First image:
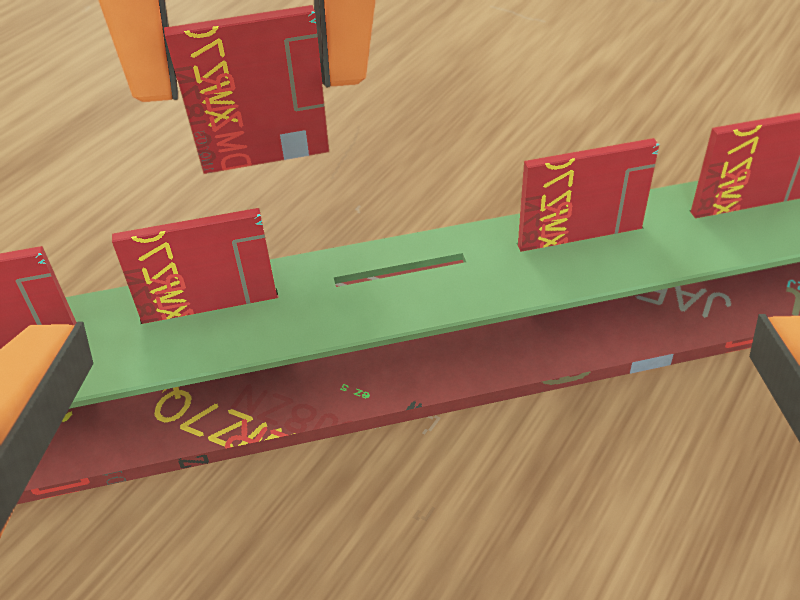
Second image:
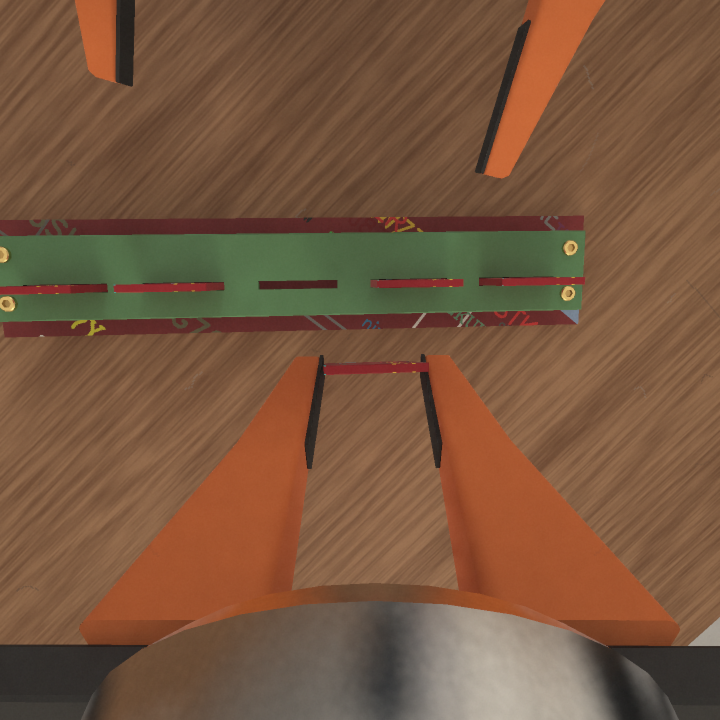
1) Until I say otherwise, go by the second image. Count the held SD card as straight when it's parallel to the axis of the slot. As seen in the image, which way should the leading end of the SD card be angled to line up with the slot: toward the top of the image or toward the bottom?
top
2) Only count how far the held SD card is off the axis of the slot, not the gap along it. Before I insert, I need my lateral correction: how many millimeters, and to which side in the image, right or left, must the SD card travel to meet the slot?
20.4 mm, left
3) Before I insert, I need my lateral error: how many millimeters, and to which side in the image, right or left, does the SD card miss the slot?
20.4 mm, right
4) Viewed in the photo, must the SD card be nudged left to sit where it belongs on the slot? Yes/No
Yes
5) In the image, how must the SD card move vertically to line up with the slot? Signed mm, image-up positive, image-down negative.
+23.7 mm
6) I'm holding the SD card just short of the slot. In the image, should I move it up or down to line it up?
up
